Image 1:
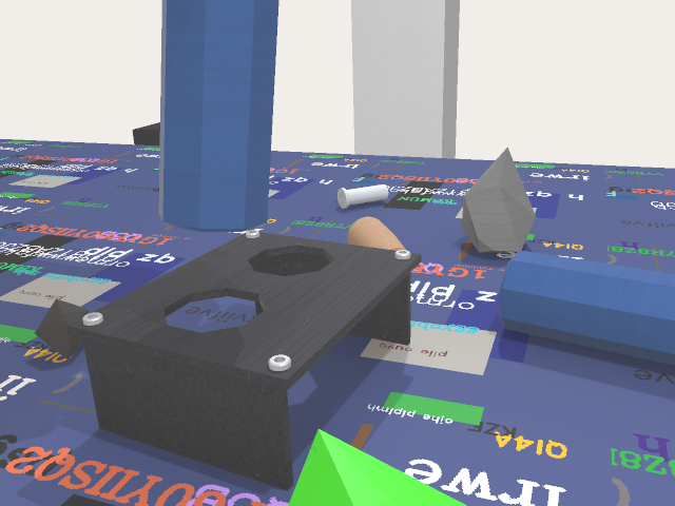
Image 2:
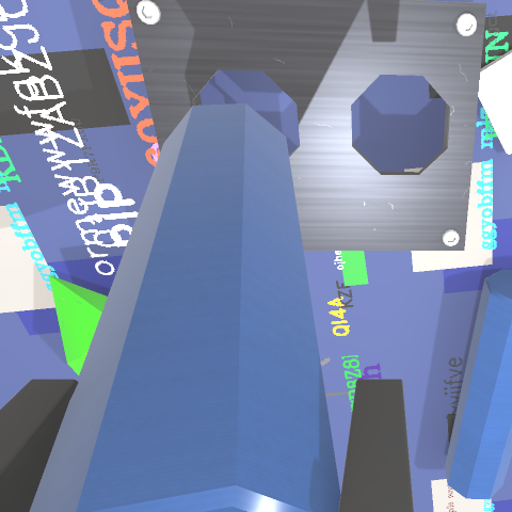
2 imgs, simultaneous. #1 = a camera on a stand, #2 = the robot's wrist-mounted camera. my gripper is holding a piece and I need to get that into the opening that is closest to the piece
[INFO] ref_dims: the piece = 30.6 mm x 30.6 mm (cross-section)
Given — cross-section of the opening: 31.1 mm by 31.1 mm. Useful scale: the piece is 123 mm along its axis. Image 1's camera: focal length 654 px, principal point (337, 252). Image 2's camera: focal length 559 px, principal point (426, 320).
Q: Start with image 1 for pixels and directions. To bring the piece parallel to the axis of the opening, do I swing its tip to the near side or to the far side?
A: far side

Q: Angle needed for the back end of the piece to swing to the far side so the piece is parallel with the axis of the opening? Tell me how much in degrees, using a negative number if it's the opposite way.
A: -5.6

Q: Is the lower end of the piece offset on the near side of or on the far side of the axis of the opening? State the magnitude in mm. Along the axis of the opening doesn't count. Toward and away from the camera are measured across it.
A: 1.3 mm to the near side

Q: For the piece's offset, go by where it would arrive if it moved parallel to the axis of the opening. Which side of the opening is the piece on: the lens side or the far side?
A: the lens side

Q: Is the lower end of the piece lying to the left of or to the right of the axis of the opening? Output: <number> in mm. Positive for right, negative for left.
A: +2.0

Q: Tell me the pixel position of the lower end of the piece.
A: (212, 222)

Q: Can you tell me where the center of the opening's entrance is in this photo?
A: (215, 308)

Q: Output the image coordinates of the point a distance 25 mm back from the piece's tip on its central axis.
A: (215, 138)

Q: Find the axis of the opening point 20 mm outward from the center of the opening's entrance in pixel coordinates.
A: (208, 249)

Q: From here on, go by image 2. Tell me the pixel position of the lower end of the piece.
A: (230, 161)

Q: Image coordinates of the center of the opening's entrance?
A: (247, 124)

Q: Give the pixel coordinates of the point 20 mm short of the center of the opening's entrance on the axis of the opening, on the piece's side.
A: (234, 142)

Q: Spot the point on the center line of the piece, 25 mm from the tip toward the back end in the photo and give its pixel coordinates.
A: (227, 199)

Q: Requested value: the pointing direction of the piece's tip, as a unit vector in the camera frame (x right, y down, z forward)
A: [-0.25, -0.58, 0.78]

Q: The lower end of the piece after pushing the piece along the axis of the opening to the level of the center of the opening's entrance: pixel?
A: (249, 132)

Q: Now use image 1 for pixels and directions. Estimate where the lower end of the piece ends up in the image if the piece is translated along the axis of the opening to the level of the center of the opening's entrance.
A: (221, 309)

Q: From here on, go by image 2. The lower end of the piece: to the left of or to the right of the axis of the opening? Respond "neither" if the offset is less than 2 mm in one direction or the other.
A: neither

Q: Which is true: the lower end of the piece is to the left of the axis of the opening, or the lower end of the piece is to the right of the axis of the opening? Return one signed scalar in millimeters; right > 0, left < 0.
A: +0.2

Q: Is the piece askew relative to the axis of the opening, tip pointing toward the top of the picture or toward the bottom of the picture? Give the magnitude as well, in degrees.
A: 2.8 deg up

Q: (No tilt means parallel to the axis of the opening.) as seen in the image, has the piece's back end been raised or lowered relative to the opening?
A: it's been lowered.
